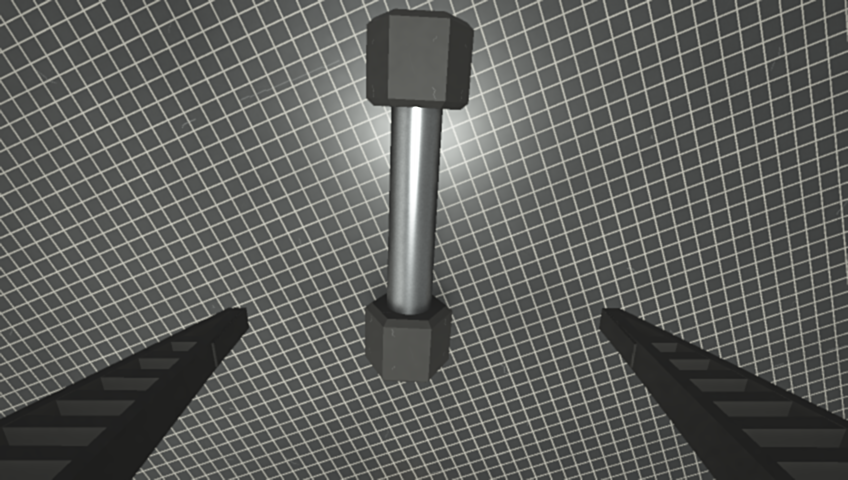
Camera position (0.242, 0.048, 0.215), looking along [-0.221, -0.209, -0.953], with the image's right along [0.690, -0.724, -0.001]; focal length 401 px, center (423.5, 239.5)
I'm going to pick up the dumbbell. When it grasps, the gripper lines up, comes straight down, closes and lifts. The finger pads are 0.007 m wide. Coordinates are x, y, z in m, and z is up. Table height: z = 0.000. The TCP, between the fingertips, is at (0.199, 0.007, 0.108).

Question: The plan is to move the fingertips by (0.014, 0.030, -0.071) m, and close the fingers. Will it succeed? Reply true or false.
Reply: false

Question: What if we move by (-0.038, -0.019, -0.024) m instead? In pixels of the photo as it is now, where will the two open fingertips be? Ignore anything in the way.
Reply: (256, 381) and (529, 382)

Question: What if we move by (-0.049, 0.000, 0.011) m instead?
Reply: (135, 441) and (487, 442)

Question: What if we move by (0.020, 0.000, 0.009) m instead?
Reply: (277, 286) and (672, 286)

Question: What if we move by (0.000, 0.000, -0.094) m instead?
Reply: (323, 229) and (525, 229)

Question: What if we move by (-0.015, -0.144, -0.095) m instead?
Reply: (491, 403) and (664, 404)

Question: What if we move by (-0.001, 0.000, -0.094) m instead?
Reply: (322, 230) and (524, 231)

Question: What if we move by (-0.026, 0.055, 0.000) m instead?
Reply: (36, 256) and (406, 257)
